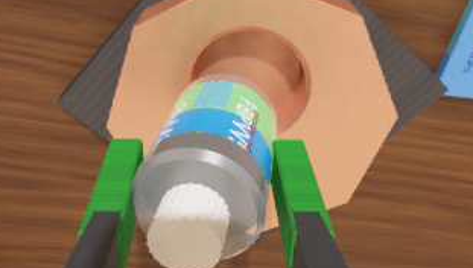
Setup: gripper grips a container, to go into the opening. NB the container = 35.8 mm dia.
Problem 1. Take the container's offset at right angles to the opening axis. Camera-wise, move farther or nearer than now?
Nearer
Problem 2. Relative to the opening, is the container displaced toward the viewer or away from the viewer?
Away from the viewer
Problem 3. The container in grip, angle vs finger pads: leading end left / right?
Right
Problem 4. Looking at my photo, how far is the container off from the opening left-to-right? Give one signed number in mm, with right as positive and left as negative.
-7.5 mm
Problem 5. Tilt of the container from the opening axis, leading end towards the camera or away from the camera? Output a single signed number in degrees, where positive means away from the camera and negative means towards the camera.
0.3
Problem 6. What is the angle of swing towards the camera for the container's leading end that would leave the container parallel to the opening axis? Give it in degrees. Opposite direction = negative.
0.3
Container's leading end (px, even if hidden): (225, 119)
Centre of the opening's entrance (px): (247, 88)
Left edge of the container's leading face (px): (181, 116)
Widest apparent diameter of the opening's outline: 116 px
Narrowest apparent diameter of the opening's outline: 106 px
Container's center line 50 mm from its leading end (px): (195, 209)
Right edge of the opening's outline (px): (305, 88)
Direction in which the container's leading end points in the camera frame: [0.17, -0.44, 0.88]
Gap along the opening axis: 13.7 mm
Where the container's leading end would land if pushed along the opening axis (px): (226, 102)
